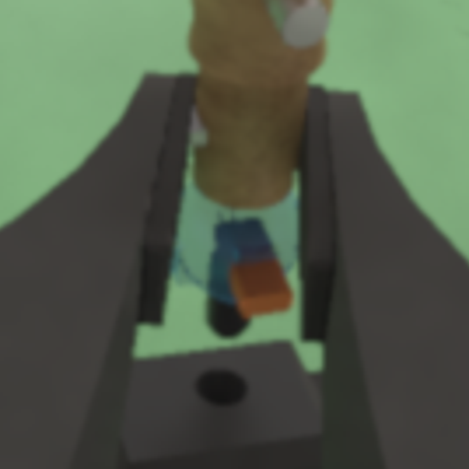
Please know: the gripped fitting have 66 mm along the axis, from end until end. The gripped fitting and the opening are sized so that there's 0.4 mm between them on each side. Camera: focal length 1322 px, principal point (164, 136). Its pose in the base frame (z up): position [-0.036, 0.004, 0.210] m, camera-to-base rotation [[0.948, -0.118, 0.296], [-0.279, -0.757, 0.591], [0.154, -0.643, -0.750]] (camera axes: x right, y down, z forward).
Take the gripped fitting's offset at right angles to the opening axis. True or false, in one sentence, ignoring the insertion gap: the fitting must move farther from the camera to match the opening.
False, it must not move farther from the camera.
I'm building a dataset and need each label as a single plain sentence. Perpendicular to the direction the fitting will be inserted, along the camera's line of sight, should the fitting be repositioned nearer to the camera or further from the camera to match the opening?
It should be repositioned nearer to the camera.
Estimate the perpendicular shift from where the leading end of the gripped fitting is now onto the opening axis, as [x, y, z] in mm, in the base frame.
[-1.7, -3.8, 1.3]
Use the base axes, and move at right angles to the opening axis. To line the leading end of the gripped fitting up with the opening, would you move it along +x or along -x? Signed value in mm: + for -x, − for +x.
1.7
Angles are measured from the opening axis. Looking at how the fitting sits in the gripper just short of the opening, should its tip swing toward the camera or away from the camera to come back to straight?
Its tip should swing 8° toward the camera.
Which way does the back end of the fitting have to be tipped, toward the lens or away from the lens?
Away from the lens
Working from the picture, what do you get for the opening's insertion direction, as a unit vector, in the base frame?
[0.00, -0.32, -0.95]
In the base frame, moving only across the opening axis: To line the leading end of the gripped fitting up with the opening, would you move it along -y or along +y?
-y
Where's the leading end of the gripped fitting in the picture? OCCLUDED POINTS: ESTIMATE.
(227, 326)
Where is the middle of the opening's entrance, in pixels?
(221, 387)
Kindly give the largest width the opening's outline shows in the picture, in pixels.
55 px
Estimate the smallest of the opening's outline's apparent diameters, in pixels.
37 px
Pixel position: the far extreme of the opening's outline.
(223, 368)
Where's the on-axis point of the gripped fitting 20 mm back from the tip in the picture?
(240, 198)
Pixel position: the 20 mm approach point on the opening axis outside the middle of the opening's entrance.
(236, 246)
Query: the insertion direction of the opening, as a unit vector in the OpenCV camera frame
[-0.06, 0.85, 0.52]
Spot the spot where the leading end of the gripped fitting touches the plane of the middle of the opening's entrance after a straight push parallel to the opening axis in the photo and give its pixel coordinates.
(223, 362)
